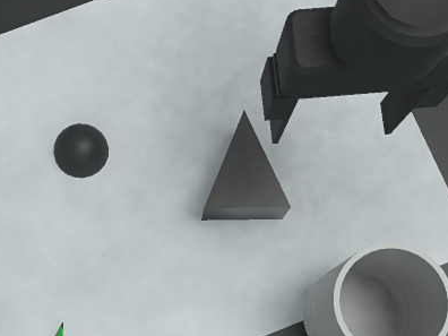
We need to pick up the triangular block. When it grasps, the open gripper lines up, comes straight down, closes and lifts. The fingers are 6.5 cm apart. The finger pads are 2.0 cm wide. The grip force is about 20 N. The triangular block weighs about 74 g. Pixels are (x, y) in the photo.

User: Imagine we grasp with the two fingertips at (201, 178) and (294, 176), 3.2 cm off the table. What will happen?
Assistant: It's held firmly, and lifts cleanly.
